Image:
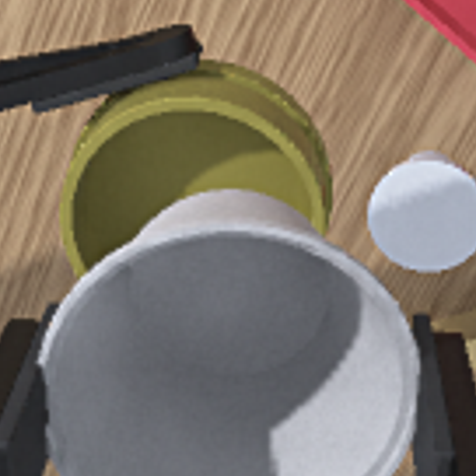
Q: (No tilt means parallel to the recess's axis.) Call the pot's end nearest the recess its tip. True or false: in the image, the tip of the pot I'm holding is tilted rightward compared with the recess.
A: False

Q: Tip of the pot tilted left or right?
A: Left

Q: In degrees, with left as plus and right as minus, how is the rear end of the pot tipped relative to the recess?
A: -4°

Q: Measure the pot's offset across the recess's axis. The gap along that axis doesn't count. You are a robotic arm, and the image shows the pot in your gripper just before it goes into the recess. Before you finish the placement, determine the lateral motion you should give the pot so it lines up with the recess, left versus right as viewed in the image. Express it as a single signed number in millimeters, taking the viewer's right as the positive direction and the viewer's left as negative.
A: -9 mm

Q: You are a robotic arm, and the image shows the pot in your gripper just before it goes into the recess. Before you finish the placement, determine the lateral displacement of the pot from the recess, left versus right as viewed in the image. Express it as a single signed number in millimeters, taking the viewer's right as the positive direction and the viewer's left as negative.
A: +9 mm

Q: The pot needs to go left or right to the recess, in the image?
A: Left

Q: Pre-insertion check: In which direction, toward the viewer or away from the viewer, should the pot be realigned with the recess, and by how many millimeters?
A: Away from the viewer, 3 mm

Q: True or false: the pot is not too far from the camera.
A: True
